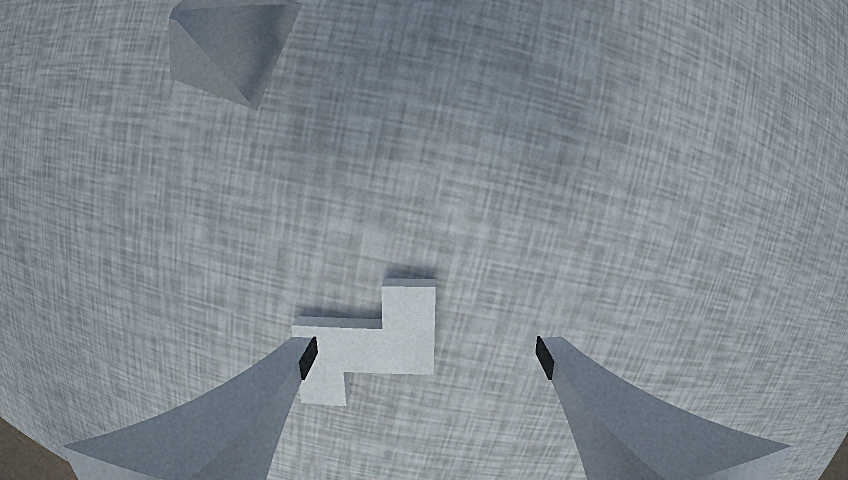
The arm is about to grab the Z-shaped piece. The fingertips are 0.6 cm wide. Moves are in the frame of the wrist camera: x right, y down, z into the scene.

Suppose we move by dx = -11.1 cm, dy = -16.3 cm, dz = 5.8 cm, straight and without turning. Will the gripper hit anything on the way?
Yes.

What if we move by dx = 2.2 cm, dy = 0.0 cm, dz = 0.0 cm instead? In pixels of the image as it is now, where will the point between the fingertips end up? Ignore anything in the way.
(493, 346)

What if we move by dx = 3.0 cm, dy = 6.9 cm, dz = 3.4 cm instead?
(492, 471)
